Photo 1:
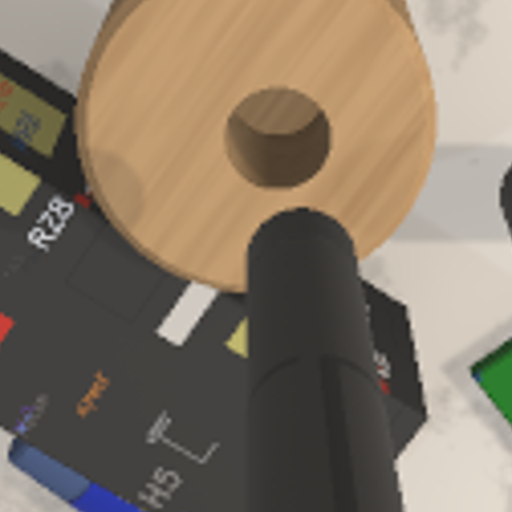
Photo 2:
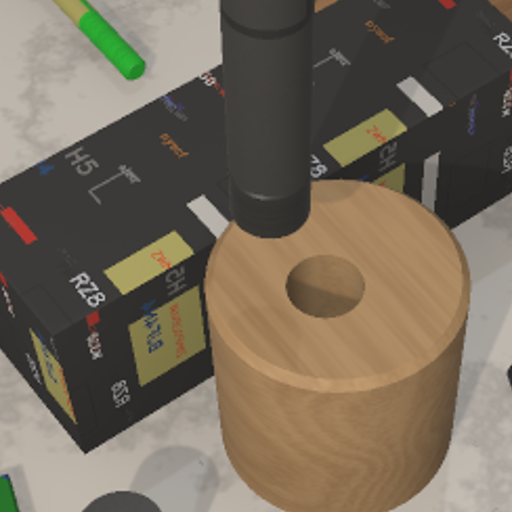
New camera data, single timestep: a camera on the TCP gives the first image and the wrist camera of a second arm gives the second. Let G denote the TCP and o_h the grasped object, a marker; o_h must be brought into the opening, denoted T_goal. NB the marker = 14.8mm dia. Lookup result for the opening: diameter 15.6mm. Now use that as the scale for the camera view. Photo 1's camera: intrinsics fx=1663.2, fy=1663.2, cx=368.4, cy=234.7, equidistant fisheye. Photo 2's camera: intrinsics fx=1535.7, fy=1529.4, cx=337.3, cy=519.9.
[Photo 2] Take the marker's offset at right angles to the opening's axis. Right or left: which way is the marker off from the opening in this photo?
It's off to the left.
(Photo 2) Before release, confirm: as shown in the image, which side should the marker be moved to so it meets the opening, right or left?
Right
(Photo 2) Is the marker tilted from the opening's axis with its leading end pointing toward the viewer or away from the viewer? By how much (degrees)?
1° away
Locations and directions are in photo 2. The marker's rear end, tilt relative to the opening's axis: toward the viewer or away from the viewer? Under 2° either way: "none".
none
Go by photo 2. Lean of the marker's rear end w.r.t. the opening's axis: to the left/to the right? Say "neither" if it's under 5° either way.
neither
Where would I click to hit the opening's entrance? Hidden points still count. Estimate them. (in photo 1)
[277, 139]
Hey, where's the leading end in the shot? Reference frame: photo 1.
[300, 258]
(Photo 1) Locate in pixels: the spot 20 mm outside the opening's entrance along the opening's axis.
[278, 183]
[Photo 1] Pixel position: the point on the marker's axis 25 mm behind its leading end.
[307, 328]
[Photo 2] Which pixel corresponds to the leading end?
[270, 209]
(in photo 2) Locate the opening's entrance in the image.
[325, 286]
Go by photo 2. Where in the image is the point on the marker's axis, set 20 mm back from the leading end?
[269, 136]
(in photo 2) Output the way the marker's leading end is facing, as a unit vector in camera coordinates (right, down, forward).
[-0.03, 0.45, 0.89]
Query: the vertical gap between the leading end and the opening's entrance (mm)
22.8
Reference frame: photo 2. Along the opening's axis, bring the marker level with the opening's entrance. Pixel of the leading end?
[274, 285]
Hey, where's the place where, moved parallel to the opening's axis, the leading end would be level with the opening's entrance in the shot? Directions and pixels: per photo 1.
[298, 201]
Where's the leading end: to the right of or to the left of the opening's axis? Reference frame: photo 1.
Right
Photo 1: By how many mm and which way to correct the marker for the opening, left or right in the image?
2.8 mm left
